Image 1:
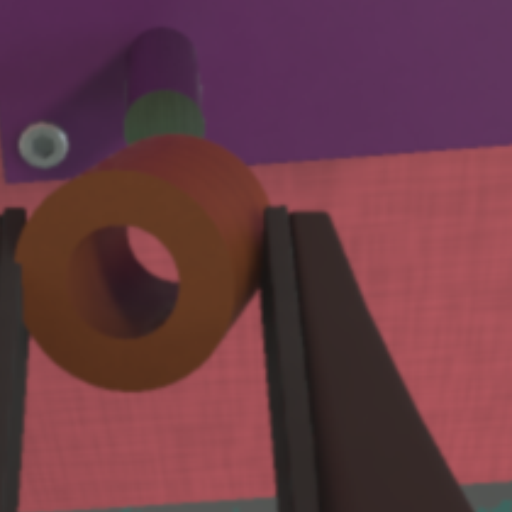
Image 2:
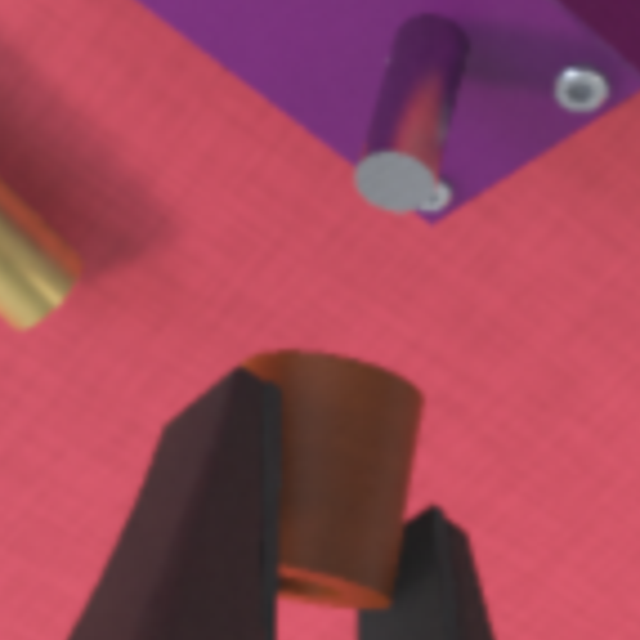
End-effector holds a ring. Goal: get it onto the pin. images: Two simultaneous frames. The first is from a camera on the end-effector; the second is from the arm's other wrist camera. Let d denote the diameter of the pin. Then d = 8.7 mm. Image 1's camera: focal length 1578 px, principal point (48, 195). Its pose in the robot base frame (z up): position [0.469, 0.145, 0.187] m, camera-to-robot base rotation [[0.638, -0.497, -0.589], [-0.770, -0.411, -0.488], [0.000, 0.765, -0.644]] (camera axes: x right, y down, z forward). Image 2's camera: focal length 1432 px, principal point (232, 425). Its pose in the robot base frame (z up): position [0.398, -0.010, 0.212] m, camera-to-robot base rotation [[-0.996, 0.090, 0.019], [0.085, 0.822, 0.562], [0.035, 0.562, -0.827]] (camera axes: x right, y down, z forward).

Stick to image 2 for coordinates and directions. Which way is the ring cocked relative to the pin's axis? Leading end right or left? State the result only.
Left

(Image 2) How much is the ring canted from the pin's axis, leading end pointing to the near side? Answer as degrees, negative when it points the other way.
18
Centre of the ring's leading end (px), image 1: (177, 232)
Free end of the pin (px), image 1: (164, 128)
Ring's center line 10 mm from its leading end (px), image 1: (151, 255)
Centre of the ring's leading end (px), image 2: (331, 383)
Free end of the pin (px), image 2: (394, 182)
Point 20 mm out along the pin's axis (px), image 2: (356, 325)
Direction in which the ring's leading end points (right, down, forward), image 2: [0.19, -0.94, 0.26]
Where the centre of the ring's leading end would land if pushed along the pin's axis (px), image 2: (386, 180)
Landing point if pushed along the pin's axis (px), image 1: (171, 124)

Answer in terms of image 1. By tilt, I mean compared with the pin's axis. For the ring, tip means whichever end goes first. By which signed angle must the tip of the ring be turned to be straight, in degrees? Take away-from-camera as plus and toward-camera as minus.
-13°

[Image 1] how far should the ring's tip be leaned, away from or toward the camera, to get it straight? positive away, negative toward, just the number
-13°
